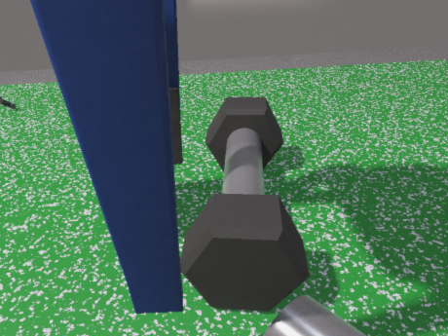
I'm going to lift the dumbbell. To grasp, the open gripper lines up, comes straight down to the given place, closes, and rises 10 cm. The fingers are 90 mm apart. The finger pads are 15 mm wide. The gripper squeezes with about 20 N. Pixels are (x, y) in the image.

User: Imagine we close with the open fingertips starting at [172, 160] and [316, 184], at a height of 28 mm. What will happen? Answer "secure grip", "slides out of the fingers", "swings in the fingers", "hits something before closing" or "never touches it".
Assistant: slides out of the fingers
